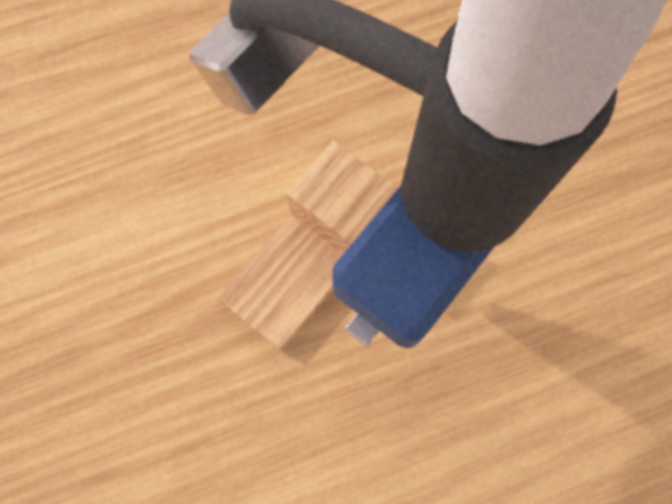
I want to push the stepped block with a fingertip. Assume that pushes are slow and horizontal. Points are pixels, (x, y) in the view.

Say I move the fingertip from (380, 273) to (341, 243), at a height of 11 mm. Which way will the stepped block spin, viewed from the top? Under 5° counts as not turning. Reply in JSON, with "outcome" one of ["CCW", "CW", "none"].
{"outcome": "none"}
